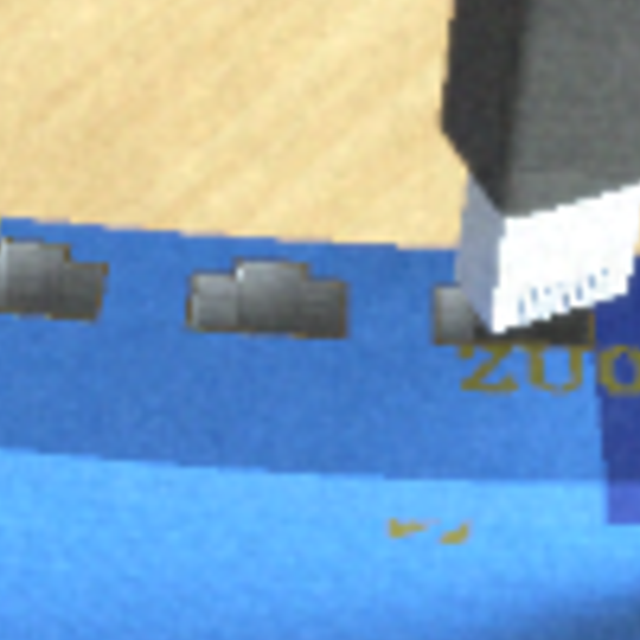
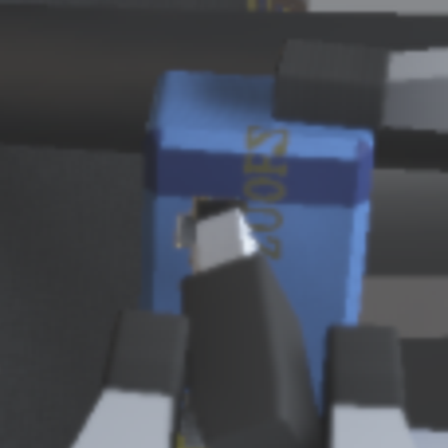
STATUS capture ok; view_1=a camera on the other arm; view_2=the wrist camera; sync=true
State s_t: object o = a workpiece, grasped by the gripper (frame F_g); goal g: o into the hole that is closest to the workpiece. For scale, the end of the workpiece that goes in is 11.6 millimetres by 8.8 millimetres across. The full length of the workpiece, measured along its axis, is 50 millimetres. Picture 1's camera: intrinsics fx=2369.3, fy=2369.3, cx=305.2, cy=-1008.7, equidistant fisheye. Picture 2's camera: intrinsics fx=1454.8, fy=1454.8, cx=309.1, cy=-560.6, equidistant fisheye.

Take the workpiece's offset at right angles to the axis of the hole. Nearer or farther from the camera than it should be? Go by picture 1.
nearer

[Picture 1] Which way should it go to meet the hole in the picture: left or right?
Left

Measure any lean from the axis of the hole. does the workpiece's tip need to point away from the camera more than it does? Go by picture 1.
no

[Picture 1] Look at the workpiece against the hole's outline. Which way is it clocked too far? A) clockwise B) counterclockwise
B

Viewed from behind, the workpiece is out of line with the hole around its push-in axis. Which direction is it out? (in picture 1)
Counterclockwise
